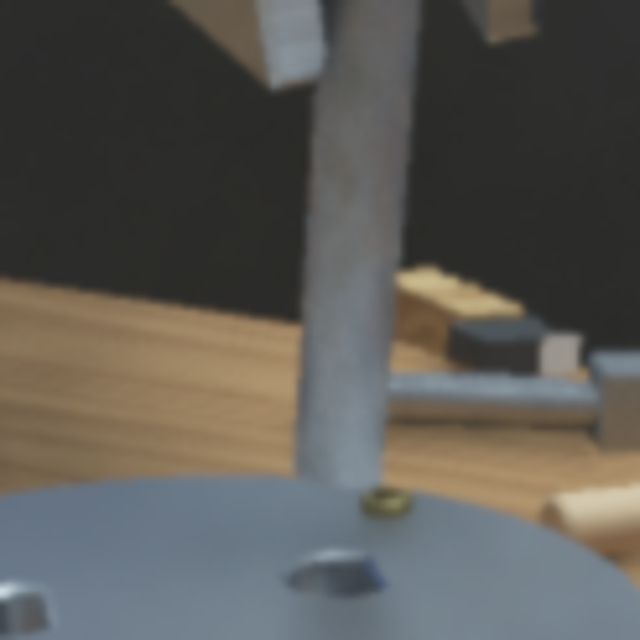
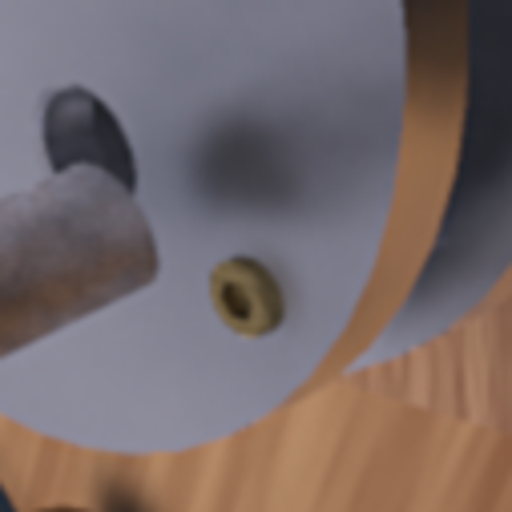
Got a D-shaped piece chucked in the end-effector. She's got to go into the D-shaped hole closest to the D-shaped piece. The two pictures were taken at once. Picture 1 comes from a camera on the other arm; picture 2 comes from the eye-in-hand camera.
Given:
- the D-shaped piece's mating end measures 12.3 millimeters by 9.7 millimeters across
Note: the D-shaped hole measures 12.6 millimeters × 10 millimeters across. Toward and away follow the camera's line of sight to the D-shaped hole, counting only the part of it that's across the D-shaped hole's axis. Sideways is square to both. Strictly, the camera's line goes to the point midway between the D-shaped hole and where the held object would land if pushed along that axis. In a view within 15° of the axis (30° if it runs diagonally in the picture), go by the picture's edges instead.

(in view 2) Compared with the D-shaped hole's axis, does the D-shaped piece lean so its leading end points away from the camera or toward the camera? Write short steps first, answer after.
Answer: If it were straight, the D-shaped piece would be seen about 52° from end-on
It's seen about 56° from end-on
Its back end leans 56 - 52 = 4° away from the camera, so its leading end points toward the camera
So: Toward
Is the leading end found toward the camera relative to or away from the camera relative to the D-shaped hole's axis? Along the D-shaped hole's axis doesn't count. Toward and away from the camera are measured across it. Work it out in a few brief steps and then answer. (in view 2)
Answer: View 2: leading end at (107, 230), D-shaped hole at (82, 153)
View 1: leading end at (344, 469), D-shaped hole at (341, 573)
Let g be the gap along the axis, d the offset away from view 2's camera, and s the offset downward in view 2
s ≈ 7.1 mm
In view 2 it looks 0.6 mm out along the axis: 0.79 g + 0.62 d - 0.01 s = 0.6
In view 1 it looks 12.4 mm out along the axis: 0.92 g - 0.32 d + 0.21 s = 12.4
Solving: g = 8.5 mm, d = -9.7 mm
So: Toward
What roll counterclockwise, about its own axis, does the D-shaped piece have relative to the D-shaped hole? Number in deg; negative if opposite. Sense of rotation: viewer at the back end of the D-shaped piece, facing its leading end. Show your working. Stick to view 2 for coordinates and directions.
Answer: Across its leading end, its midline runs from (95, 179) to (118, 282)
Matched to the D-shaped hole, that would run from (94, 179) to (119, 282)
So it's rolled about 2° clockwise
So: -2
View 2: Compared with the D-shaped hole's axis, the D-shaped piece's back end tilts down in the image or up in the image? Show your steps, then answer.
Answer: Leading end at (107, 230)
10 mm back along its center line: (18, 273)
If it were straight, that would be at (19, 264)
The difference has a component of 7.9 px down in the image
At about 12.28 px/mm, that's 7.9 / 12.28 = 0.6 mm
Its back end leans asin(0.6 / 10) = 3° that way, so its leading end points up in the image
So: Down
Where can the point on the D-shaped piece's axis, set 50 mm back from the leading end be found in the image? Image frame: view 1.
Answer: (375, 45)
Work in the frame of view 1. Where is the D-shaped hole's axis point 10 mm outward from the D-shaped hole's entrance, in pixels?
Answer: (339, 491)
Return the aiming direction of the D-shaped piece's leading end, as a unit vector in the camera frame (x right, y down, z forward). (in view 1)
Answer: [-0.11, 0.94, 0.32]
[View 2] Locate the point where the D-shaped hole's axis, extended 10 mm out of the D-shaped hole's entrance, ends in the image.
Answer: (1, 182)
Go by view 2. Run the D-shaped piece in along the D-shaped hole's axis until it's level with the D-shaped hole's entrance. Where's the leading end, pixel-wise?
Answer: (177, 203)
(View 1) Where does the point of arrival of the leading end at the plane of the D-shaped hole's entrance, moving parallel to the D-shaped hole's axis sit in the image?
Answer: (345, 535)
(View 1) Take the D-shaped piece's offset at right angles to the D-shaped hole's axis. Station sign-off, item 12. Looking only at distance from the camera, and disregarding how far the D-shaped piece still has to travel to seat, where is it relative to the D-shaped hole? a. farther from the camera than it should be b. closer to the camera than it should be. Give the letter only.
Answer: a
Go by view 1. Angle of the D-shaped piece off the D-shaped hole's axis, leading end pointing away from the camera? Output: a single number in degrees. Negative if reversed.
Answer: 1
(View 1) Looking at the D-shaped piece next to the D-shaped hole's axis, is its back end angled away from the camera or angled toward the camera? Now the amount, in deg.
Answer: Toward, 1°
